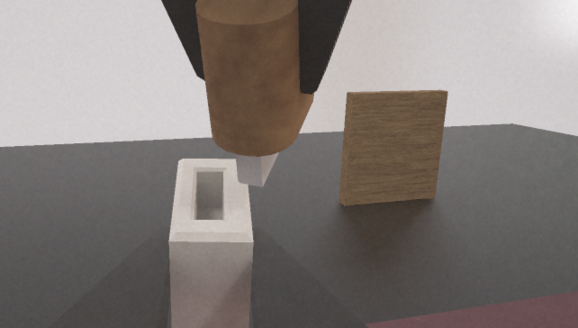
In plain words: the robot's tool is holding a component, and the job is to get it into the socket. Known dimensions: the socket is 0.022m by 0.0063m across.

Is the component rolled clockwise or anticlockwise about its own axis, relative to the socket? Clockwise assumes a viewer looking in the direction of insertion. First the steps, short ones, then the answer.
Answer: Across its tip, its midline runs from (255, 152) to (277, 156)
Matched to the socket, that would run from (254, 155) to (277, 153)
So it's rolled about 21° clockwise
=> Clockwise
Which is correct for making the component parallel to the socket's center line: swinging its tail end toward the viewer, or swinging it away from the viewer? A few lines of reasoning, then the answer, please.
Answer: If it were straight, the component would be seen about 65° from end-on
It's seen about 51° from end-on
Its tail end leans 65 - 51 = 14° toward the viewer, so its tip points away from the viewer
=> Away
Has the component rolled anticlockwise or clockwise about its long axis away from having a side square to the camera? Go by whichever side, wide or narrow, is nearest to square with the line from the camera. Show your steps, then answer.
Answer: Across its tip, its midline runs from (255, 152) to (277, 156)
Square to the camera, that would run from (254, 155) to (277, 153)
So it's rolled about 19° clockwise
=> Clockwise
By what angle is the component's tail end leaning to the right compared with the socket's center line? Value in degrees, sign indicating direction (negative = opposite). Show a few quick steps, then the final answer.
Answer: Tip at (266, 154)
30 mm back along its center line: (259, 22)
If it were straight, that would be at (275, 7)
The difference has a component of 16.3 px to the left
At about 5.54 px/mm, that's 16.3 / 5.54 = 2.9 mm
Its tail end leans asin(2.9 / 30) = 6° that way, so its tip points to the right
=> -6
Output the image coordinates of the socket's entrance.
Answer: (209, 191)
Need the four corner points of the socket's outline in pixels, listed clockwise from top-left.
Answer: (196, 168), (223, 169), (224, 218), (193, 217)
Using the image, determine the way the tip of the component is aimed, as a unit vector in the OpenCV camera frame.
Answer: [0.10, 0.70, 0.70]
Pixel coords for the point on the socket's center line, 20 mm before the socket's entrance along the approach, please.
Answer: (210, 104)
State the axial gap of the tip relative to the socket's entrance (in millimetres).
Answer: 9.2
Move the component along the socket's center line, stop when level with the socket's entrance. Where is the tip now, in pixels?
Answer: (263, 192)
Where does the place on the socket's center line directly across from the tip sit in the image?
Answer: (210, 153)
